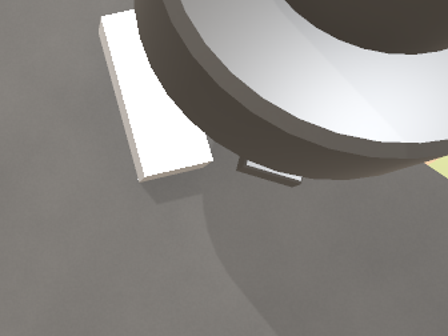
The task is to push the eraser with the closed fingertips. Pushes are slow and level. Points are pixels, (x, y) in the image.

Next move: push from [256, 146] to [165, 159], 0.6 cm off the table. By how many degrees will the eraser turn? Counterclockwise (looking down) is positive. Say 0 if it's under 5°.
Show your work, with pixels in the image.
In the image, it goes mostly left.
The center of mass is at [152, 92].
The push's line passes below the center of mass.
Pushing left, below the center of mass, turns it clockwise.
Answer: -32
